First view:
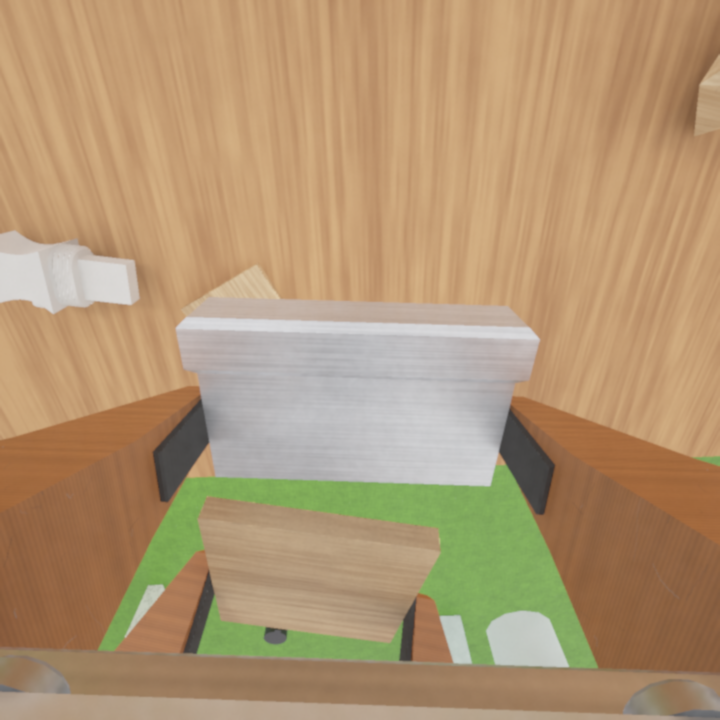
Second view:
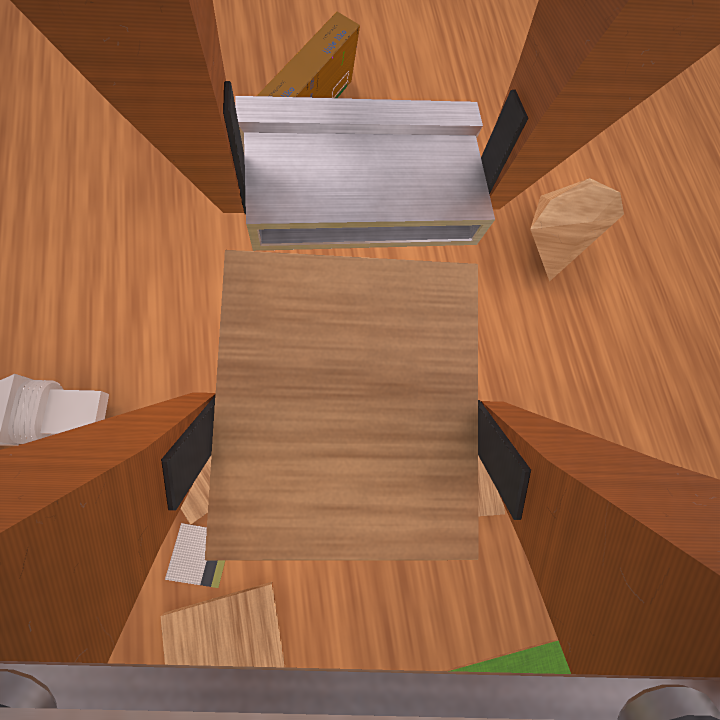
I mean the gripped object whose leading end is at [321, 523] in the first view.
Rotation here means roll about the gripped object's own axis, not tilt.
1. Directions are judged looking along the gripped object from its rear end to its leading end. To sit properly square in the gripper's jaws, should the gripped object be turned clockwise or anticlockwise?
anticlockwise
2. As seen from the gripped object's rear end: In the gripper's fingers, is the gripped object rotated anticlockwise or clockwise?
clockwise
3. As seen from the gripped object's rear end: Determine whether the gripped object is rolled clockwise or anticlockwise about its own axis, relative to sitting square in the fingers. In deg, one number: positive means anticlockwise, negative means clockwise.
-4
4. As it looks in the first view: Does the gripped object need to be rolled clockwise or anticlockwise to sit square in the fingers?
clockwise
